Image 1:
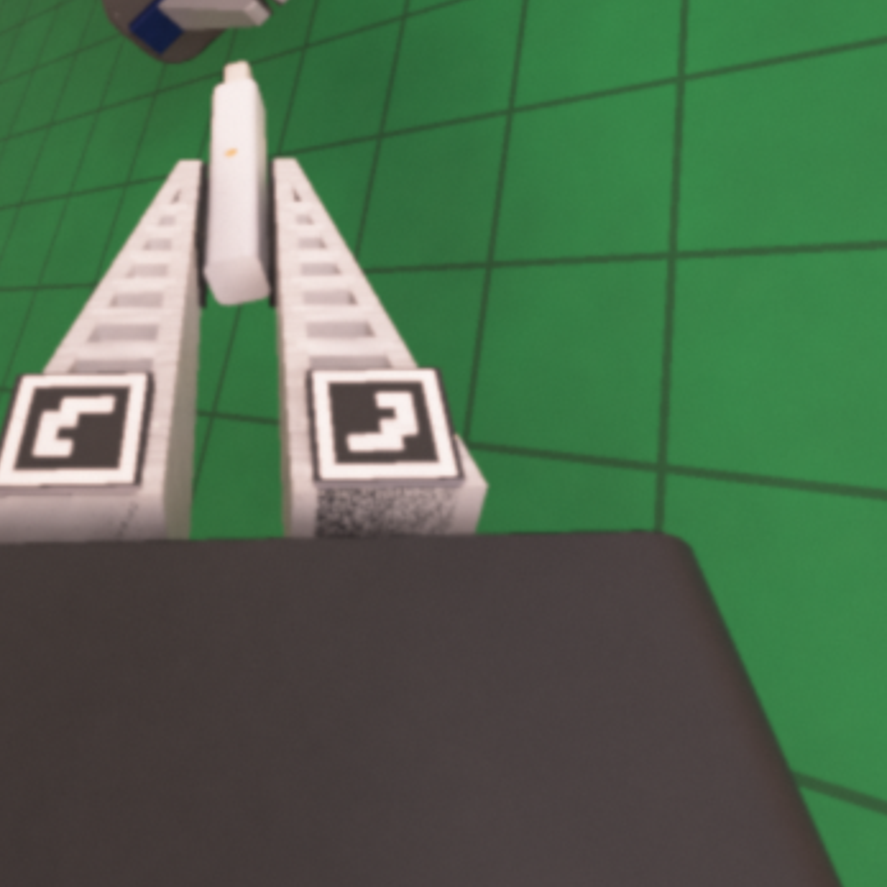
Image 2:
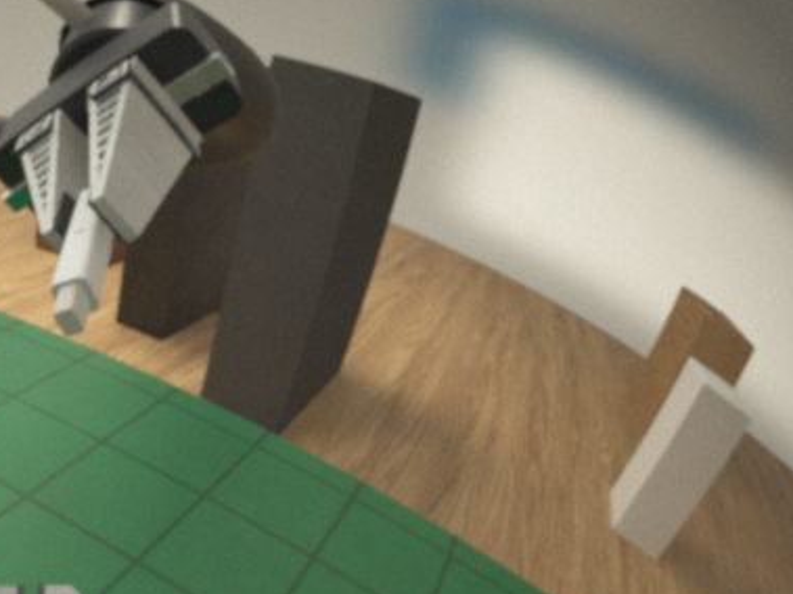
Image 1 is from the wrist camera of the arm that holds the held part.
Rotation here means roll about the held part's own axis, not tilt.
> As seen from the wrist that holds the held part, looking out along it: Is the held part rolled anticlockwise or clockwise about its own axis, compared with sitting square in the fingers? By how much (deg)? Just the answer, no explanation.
15 degrees anticlockwise

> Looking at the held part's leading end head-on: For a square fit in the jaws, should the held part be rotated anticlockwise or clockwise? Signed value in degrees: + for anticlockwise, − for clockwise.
15

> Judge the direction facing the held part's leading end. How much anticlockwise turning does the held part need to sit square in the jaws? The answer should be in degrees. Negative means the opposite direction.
15
